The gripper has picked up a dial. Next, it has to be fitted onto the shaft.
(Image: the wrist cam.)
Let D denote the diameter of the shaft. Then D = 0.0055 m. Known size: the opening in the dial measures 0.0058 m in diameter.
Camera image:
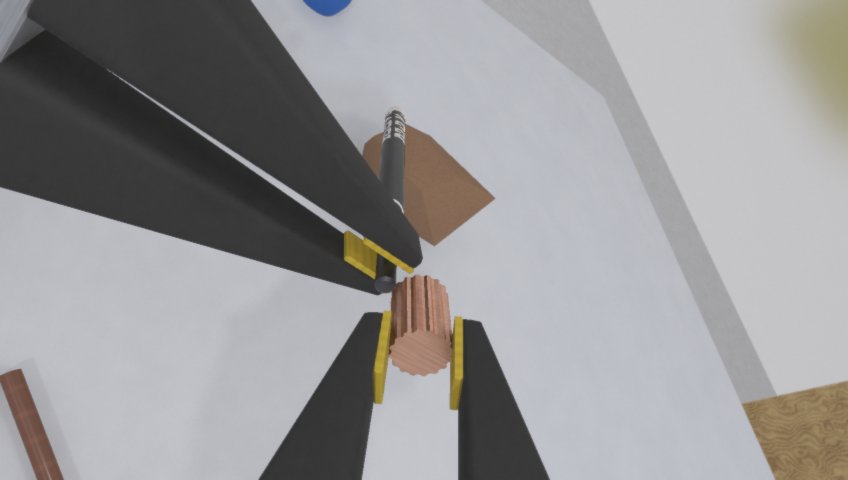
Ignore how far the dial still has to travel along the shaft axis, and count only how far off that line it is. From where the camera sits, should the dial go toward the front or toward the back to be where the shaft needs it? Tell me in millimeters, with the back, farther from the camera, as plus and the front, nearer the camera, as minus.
-2.5 mm

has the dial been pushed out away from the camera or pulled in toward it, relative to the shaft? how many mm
pushed out away from the camera, 2.5 mm

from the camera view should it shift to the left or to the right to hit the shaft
to the left

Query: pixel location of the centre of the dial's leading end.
(419, 297)

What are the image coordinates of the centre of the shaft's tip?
(385, 287)

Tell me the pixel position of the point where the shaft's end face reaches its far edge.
(385, 293)

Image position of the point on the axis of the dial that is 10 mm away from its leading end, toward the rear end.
(420, 323)

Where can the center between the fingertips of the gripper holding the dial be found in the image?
(421, 329)

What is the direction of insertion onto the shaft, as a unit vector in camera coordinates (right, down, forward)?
[-0.03, -0.55, 0.84]

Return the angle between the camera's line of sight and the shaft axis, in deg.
38.5

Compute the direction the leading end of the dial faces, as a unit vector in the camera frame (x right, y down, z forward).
[-0.03, -0.55, 0.84]

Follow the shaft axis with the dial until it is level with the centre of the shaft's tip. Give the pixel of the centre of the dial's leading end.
(419, 295)

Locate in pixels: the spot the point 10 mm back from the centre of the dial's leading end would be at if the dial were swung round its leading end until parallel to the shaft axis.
(420, 323)

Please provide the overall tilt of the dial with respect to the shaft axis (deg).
0.2
